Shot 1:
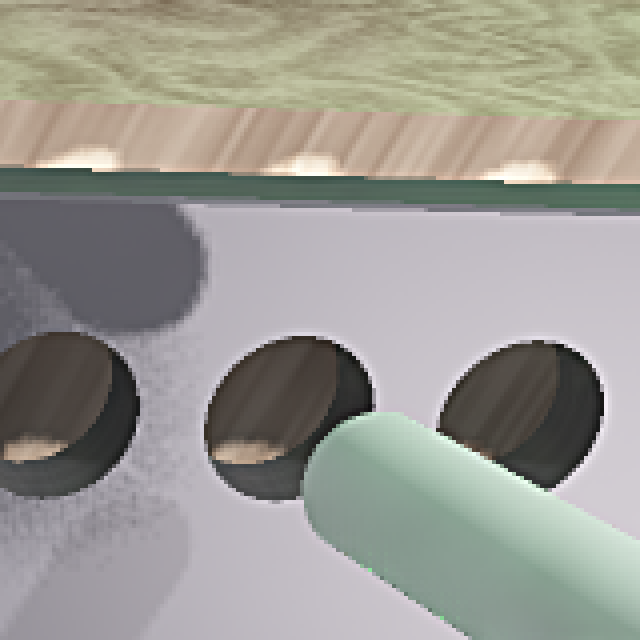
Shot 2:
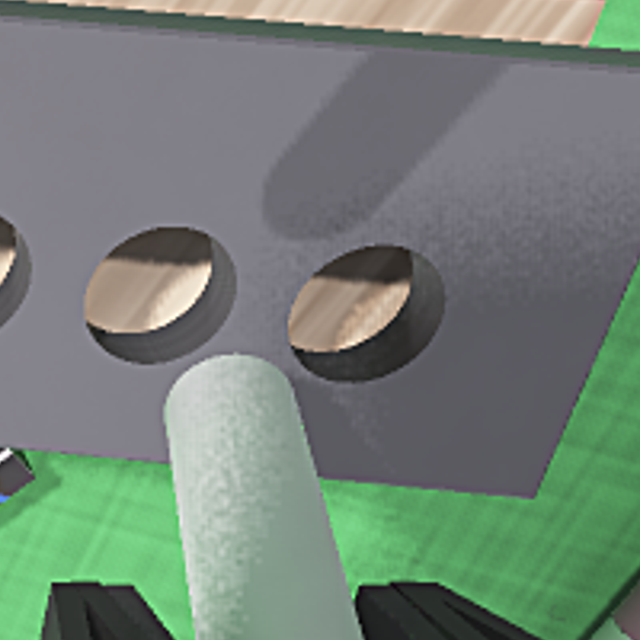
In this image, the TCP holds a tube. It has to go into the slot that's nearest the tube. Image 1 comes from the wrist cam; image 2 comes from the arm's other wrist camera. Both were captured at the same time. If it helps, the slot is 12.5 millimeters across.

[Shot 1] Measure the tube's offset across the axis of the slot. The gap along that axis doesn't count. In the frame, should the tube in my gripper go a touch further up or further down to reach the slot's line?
down

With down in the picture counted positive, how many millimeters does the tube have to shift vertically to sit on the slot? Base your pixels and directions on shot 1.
2.6 mm

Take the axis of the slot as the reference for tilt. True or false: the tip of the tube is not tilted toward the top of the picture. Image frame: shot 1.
True

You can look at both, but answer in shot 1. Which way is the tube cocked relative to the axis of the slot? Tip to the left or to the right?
Left

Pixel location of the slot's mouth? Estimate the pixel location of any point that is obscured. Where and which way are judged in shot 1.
(289, 420)

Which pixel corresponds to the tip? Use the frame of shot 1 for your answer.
(360, 476)

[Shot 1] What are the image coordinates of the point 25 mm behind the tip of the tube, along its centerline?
(608, 625)

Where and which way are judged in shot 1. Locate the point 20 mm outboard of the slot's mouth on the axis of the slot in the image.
(396, 531)

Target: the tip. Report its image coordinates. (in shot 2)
(227, 403)

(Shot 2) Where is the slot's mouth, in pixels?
(159, 296)

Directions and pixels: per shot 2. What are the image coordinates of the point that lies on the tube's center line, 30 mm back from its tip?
(268, 599)

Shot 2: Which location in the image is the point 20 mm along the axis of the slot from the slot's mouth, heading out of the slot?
(226, 388)

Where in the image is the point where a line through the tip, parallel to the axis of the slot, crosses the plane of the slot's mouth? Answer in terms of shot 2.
(171, 325)

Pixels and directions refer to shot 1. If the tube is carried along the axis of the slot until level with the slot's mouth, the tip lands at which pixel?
(273, 386)
